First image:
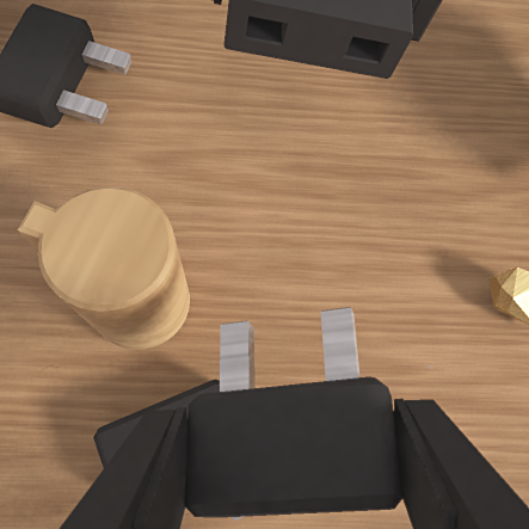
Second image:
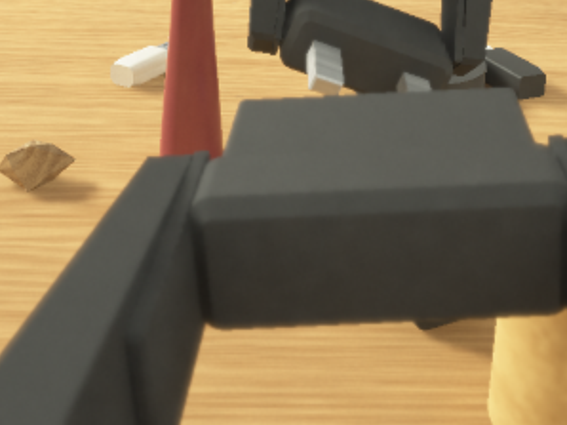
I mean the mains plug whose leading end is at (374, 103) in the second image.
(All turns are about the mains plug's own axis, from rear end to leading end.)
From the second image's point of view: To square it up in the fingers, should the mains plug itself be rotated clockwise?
no
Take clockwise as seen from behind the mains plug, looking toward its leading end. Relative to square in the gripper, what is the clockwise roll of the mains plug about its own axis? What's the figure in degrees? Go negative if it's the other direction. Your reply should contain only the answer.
-14
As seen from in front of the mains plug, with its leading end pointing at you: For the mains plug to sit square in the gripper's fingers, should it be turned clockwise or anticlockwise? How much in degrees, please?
anticlockwise, 14 degrees
